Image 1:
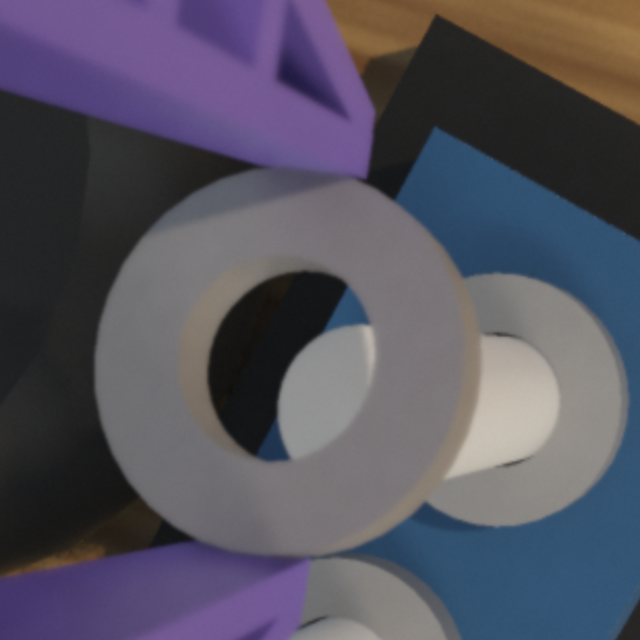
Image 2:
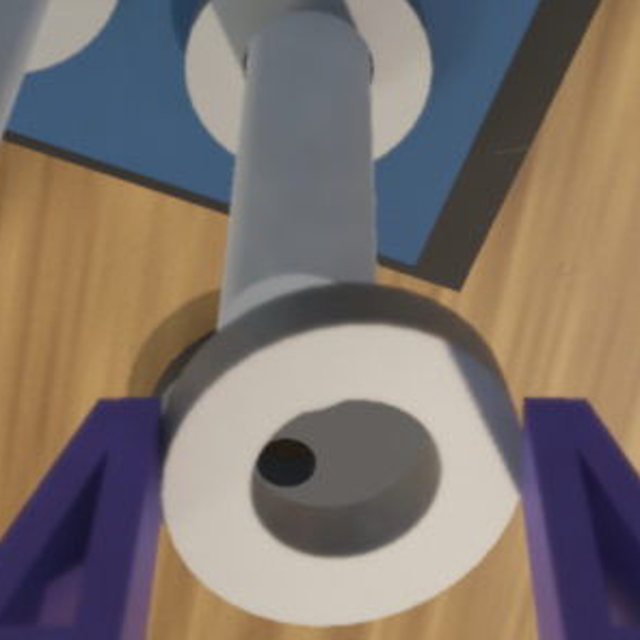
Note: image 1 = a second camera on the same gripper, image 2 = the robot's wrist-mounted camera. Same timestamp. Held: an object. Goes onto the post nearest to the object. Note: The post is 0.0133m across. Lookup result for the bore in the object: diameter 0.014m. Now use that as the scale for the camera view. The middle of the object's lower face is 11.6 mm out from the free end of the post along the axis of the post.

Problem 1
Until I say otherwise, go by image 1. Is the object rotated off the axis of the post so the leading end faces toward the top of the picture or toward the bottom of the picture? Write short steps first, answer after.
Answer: Leading end at [300, 368]
10 mm back along its center line: [250, 347]
If it were straight, that would be at [246, 368]
The difference has a component of 20.9 px toward the top of the picture
At about 15.59 px/mm, that's 20.9 / 15.59 = 1.3 mm
Its back end leans asin(1.3 / 10) = 7° that way, so its leading end points toward the bottom of the picture
=> down

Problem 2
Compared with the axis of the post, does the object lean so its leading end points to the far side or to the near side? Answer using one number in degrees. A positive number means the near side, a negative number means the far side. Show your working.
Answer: Leading end at [300, 368]
10 mm back along its center line: [250, 347]
If it were straight, that would be at [246, 368]
The difference has a component of 3.8 px to the near side
At about 14.52 px/mm, that's 3.8 / 14.52 = 0.3 mm
Its back end leans asin(0.3 / 10) = 2° that way, so its leading end points to the far side
=> -2
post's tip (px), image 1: [359, 411]
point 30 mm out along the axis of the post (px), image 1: [202, 425]
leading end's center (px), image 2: [336, 430]
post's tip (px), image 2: [297, 344]
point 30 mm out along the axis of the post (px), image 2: [286, 639]
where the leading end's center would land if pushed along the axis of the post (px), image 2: [337, 332]
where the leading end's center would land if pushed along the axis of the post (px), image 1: [351, 368]
